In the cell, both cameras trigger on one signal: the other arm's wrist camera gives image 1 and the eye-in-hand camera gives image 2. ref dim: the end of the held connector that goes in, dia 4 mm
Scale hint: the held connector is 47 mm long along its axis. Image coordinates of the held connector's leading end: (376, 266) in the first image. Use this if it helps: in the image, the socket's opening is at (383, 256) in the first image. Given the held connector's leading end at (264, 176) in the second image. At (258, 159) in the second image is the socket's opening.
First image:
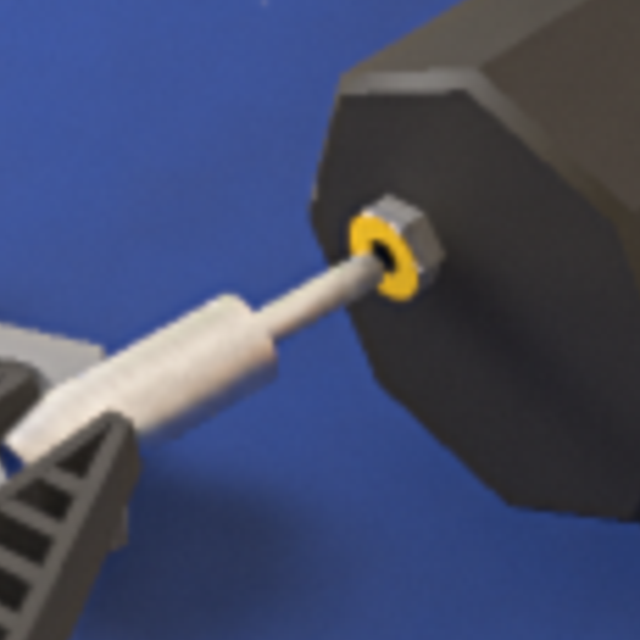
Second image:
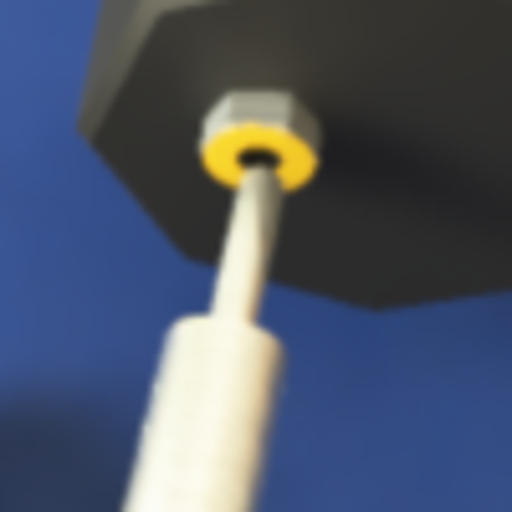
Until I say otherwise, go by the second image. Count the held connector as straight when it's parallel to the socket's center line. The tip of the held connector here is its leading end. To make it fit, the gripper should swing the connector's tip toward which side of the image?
Left
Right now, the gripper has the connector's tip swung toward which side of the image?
Right
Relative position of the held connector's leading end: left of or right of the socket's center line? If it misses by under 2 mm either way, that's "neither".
neither
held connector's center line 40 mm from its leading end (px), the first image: (77, 436)
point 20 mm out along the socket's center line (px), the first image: (251, 344)
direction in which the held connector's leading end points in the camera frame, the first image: [0.71, -0.51, 0.49]
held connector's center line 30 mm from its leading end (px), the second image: (198, 483)
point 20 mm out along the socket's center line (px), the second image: (237, 353)
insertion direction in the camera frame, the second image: [0.09, -0.75, 0.65]
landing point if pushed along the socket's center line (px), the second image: (266, 159)
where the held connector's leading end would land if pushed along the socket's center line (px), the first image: (388, 258)
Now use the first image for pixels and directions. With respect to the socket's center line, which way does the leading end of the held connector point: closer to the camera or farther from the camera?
closer
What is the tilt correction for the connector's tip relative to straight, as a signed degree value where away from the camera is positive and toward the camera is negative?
+4°
